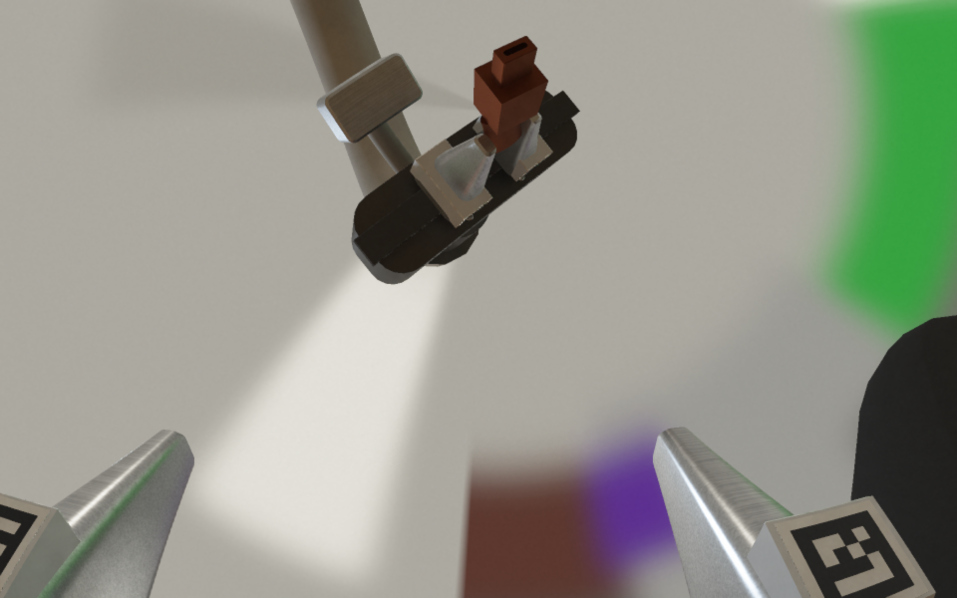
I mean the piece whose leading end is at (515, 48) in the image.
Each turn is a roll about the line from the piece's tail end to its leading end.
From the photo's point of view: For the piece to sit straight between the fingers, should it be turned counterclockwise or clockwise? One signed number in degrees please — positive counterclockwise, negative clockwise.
9
